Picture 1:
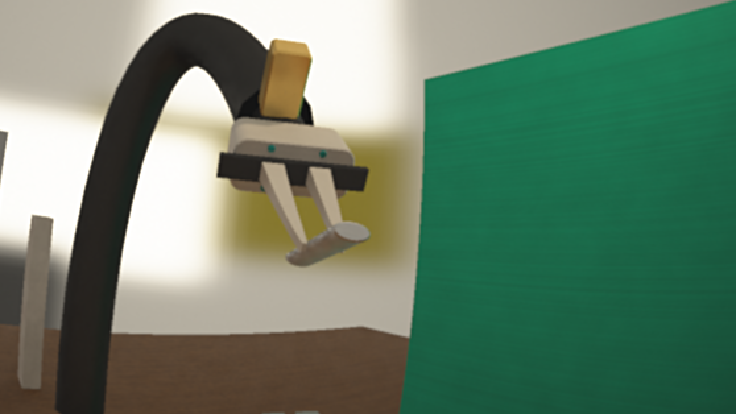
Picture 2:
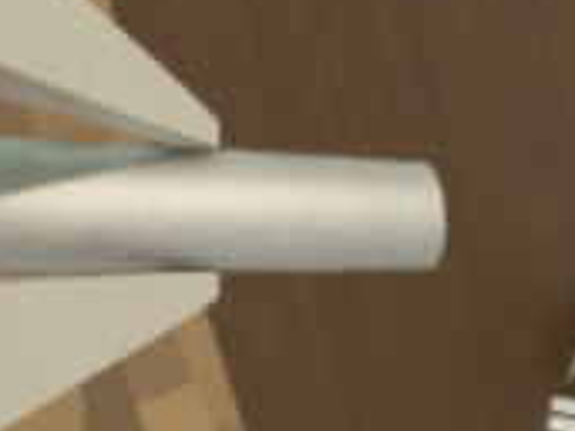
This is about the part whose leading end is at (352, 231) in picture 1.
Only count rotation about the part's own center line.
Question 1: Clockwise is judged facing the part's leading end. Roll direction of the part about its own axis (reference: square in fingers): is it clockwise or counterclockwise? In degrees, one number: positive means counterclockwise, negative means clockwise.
-7
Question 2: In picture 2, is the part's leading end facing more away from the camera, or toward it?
Away
